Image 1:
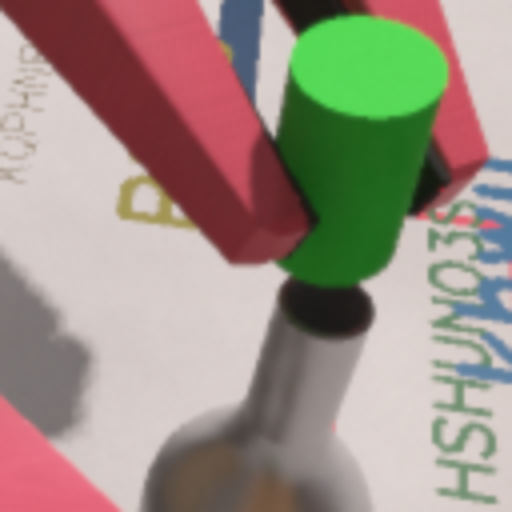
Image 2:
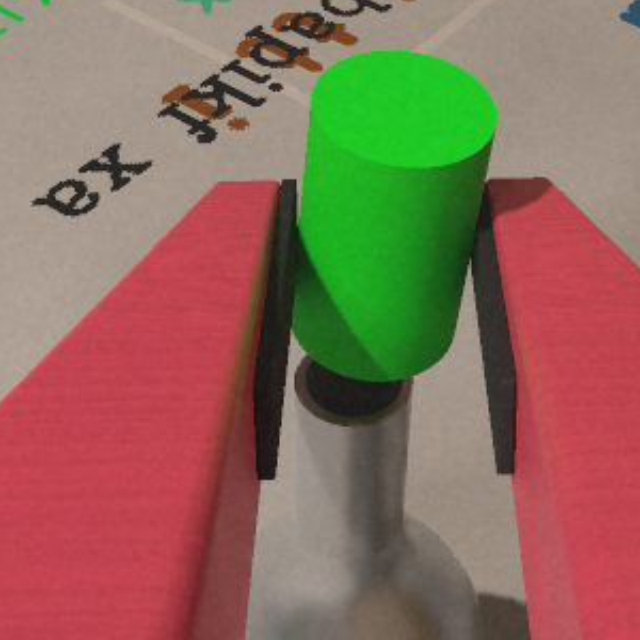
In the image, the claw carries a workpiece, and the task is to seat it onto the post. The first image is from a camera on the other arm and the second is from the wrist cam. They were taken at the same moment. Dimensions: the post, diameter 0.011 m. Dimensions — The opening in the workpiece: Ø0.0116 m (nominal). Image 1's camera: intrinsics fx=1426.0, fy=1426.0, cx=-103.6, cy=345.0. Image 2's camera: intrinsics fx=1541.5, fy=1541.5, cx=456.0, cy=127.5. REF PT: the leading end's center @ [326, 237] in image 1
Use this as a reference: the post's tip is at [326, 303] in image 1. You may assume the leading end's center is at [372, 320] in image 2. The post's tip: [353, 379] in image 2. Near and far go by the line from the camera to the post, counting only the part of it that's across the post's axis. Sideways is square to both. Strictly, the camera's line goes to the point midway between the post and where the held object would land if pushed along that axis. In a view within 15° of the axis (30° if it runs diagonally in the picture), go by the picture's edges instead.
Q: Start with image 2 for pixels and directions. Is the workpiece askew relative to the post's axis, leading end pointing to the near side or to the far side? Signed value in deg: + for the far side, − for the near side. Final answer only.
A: 0.1
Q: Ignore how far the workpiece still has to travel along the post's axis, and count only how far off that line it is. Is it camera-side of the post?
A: Yes.
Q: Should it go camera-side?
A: No.
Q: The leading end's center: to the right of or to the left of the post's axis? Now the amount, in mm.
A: right, 1 mm
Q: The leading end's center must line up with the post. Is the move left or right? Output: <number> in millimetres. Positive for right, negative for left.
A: -1
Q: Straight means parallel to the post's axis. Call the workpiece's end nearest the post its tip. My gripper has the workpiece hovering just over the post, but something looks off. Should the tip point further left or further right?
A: Further right.
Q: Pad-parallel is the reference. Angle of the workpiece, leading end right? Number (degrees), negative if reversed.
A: -6.6
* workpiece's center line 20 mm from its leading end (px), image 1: [360, 96]
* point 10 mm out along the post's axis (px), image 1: [347, 241]
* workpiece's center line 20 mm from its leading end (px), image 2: [398, 145]
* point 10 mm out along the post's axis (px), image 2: [356, 302]
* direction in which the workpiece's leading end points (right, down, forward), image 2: [-0.14, 0.77, 0.62]
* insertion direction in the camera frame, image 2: [-0.07, 0.78, 0.63]
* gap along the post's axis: 10 mm
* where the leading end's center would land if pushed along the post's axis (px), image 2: [369, 393]
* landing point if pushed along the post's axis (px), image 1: [307, 296]
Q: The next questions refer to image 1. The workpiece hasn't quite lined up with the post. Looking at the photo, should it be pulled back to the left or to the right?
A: It should be pulled back to the right.
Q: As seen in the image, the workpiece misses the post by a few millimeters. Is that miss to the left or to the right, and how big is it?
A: To the left, 2 mm
